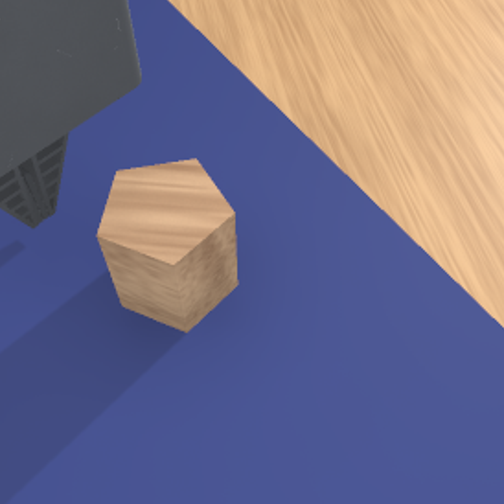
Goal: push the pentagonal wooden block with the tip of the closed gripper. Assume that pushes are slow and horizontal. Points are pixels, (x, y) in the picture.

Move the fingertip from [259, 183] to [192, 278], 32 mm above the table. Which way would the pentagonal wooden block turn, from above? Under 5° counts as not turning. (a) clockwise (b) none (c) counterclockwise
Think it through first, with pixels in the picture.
In the picture, it goes mostly down.
The center of mass is at [171, 246]. Projected to the push's height, it's at [168, 228].
The push's line passes right of the center of mass.
Pushing down, right of the center of mass, turns it clockwise.
Answer: a
